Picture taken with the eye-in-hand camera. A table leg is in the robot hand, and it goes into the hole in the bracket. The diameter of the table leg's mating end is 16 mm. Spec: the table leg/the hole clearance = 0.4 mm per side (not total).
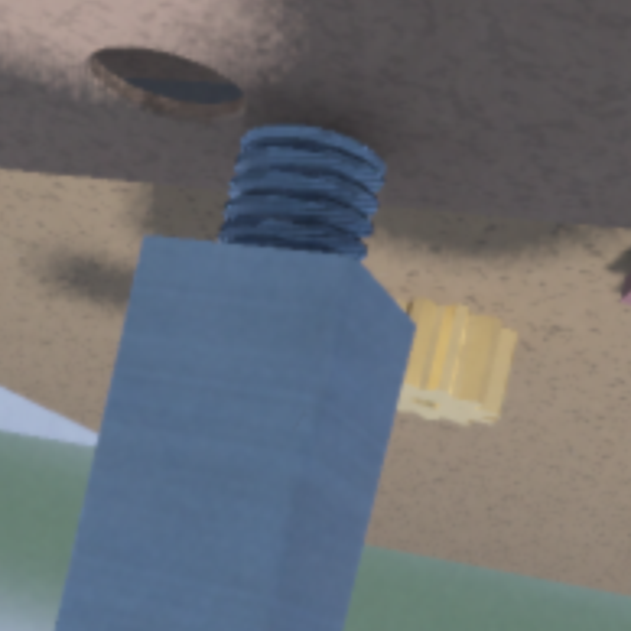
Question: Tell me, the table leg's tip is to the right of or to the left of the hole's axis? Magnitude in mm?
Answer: right, 16.8 mm
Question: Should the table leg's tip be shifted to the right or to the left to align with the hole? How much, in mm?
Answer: left, 16.8 mm
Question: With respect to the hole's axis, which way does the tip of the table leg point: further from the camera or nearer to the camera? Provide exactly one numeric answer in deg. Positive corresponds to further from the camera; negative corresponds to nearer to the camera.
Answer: -1
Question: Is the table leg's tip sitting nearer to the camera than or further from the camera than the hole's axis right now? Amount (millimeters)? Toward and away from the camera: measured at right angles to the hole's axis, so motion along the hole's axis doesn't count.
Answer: further, 0.4 mm
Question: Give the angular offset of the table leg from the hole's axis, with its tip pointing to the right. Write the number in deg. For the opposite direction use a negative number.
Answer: -1
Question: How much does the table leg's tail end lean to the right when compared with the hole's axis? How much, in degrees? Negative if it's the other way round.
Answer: +1
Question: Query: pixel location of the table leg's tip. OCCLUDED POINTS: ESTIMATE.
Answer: (313, 152)
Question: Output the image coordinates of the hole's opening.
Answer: (165, 86)
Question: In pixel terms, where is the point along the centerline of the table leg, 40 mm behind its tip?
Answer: (226, 525)
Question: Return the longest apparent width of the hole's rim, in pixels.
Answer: 160 px
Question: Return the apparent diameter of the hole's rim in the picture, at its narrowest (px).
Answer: 60 px
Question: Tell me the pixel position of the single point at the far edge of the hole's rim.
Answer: (162, 115)
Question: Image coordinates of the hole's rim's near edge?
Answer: (169, 54)
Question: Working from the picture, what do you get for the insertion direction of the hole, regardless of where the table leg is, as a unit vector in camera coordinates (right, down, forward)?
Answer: [0.26, -0.95, 0.19]
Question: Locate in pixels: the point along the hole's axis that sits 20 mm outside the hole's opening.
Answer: (116, 265)
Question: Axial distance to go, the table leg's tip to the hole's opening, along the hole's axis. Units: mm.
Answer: 2.8 mm
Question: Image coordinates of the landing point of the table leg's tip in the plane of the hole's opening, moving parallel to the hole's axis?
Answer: (320, 128)
